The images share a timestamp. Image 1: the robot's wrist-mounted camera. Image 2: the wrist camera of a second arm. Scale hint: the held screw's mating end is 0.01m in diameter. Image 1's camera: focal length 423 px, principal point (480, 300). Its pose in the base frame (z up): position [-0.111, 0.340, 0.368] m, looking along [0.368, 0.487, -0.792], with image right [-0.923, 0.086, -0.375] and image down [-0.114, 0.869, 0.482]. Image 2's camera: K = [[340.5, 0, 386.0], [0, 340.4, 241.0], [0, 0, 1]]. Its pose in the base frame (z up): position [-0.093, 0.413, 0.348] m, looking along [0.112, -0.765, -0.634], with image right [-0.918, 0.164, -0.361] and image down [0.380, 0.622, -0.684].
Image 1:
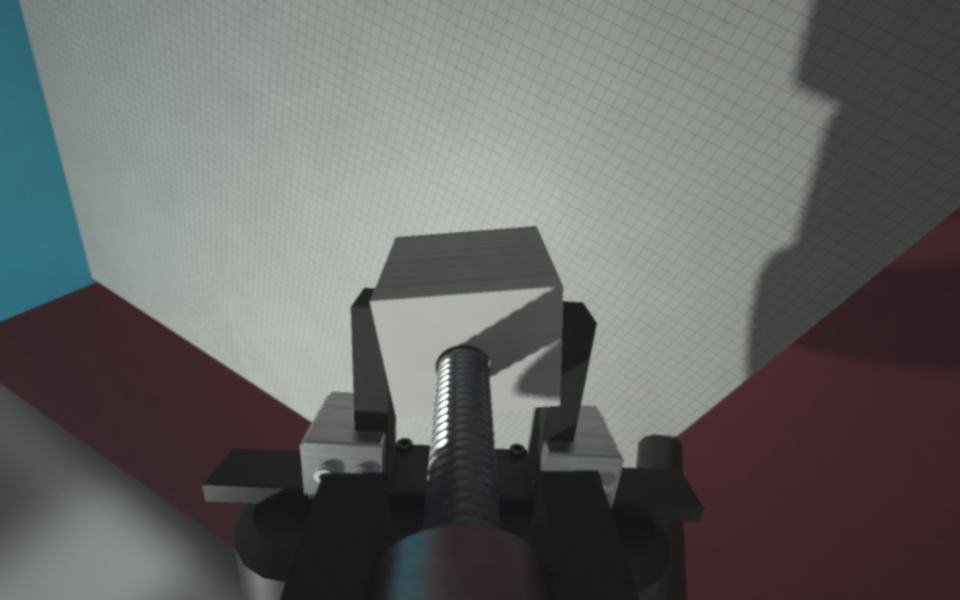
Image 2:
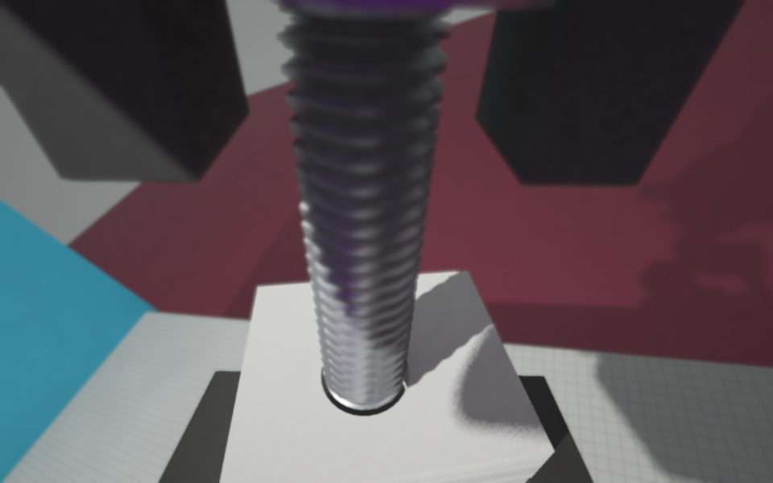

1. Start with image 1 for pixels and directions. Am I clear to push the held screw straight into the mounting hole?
Yes. It's lined up and straight, so slide it straight in.
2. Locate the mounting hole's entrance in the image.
(463, 367)
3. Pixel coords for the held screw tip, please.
(463, 368)
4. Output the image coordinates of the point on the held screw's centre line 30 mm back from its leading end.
(462, 515)
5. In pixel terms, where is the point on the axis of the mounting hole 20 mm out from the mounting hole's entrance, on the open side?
(463, 451)
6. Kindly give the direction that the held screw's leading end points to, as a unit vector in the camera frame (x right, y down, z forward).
[-0.03, -0.49, 0.87]
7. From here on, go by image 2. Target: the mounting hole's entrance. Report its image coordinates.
(365, 371)
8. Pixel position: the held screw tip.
(364, 371)
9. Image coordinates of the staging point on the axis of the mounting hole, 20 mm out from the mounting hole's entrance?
(366, 244)
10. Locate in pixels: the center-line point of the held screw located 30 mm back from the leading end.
(365, 128)
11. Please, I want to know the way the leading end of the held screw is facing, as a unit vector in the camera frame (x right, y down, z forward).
[-0.04, 0.78, 0.62]
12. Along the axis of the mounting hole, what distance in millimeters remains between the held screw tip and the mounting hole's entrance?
0 mm
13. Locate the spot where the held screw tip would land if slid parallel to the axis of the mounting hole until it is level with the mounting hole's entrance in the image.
(364, 371)
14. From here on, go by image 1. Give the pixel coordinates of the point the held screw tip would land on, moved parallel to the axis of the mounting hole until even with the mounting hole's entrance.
(463, 368)
